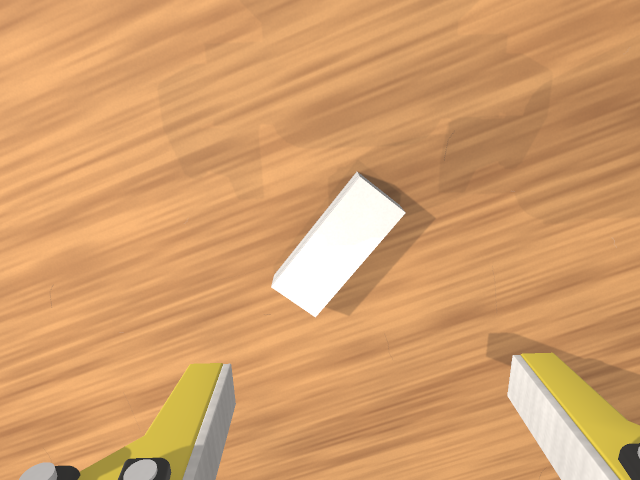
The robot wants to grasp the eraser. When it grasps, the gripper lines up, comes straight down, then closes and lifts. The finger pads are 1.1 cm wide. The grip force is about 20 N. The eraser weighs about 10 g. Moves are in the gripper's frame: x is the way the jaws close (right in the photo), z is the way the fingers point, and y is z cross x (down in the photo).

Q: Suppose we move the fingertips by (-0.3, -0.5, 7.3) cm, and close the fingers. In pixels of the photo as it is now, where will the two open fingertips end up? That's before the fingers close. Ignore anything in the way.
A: (261, 249) and (420, 244)

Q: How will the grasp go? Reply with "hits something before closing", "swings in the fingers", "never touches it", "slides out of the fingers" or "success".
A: success

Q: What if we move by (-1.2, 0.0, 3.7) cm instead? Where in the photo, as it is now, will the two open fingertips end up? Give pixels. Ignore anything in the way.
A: (216, 307) and (415, 301)

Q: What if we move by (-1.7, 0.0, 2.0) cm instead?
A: (182, 338) and (411, 331)

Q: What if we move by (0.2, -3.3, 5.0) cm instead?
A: (259, 190) and (457, 184)
